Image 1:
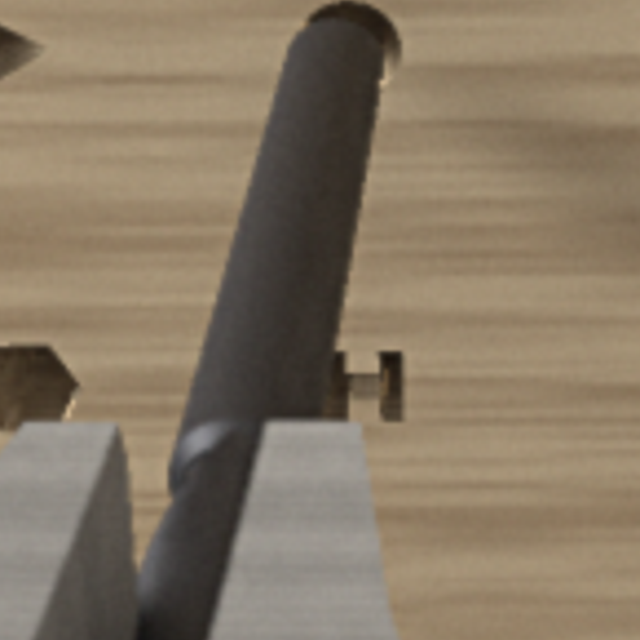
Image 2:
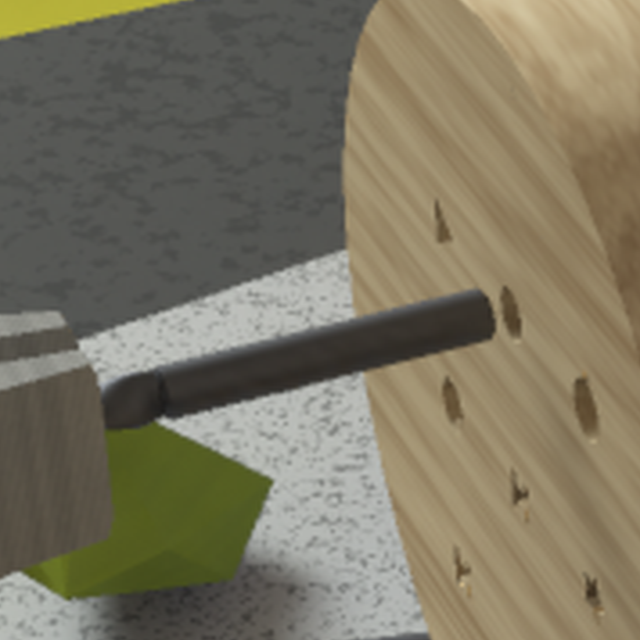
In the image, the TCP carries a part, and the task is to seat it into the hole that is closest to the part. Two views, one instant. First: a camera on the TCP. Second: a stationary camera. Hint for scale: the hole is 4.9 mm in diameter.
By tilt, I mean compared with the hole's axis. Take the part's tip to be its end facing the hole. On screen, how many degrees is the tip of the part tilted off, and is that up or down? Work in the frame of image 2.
2°, up
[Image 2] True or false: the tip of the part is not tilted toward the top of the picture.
False
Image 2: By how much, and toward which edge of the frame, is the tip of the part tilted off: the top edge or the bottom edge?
2° toward the top edge
